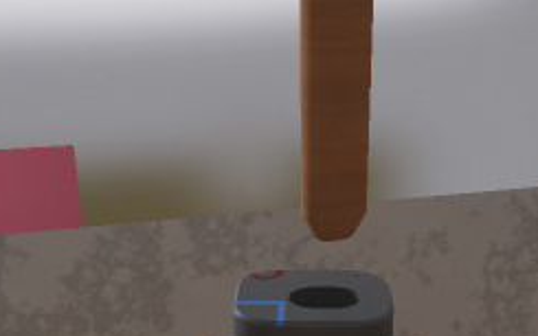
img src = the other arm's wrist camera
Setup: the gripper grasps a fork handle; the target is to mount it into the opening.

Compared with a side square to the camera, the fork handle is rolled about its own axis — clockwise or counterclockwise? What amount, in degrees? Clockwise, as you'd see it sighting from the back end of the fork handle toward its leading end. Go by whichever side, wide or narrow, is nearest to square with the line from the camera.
Counterclockwise, 25°

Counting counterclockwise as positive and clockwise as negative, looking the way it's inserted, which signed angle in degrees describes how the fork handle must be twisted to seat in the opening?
-23°

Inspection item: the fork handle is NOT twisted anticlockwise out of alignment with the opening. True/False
False

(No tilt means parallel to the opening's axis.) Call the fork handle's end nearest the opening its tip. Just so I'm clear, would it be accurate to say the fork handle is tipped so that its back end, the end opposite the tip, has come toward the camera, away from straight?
Yes

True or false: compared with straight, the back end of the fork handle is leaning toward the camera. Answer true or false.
true

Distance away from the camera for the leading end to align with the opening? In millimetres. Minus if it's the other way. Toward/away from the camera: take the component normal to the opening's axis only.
-3.0

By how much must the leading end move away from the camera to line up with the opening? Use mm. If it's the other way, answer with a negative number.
-3.0

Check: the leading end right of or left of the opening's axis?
Right

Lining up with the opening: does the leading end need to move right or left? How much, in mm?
Left, 1.3 mm
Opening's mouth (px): (324, 297)
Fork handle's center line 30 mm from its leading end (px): (336, 52)
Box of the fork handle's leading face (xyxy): [314, 227, 352, 241]
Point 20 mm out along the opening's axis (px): (325, 181)
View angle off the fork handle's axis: 65°
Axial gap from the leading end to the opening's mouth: 10.0 mm
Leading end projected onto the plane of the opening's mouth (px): (332, 290)
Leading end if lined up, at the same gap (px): (325, 240)
